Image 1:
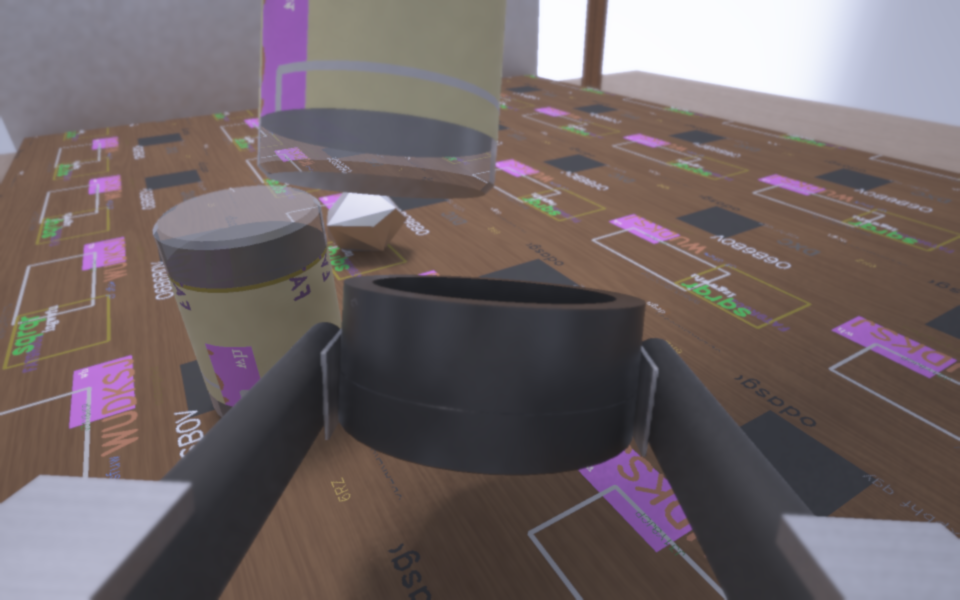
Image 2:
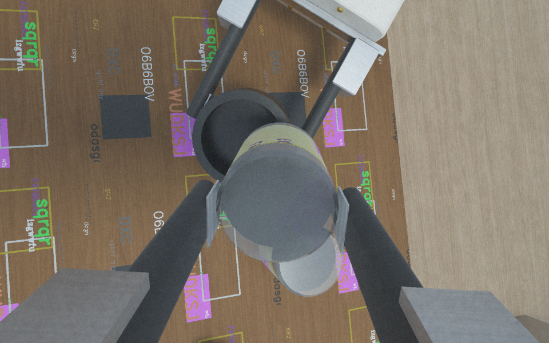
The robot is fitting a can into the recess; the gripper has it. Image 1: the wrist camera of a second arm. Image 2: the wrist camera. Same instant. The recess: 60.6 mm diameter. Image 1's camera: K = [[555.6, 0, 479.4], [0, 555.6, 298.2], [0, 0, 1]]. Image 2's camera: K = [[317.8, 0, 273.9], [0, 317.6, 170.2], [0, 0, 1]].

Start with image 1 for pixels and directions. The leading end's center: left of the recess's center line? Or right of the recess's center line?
left
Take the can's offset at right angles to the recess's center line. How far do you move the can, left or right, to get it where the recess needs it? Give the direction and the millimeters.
29 mm right
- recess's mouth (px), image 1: (494, 288)
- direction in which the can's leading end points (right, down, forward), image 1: [-0.06, 0.99, 0.09]
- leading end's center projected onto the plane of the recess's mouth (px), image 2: (279, 154)
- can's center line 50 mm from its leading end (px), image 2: (277, 188)
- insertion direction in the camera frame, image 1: [-0.07, 0.99, 0.11]
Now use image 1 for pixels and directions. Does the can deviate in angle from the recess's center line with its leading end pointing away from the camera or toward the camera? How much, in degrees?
toward, 1°
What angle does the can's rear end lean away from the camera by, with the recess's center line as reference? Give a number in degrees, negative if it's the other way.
1
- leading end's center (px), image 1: (380, 187)
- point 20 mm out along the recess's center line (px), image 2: (238, 147)
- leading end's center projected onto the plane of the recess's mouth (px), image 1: (375, 281)
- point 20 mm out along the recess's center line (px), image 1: (499, 208)
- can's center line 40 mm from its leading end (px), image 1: (388, 14)
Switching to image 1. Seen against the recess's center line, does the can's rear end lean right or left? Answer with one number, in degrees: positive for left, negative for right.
0
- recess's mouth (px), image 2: (242, 141)
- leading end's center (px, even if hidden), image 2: (279, 162)
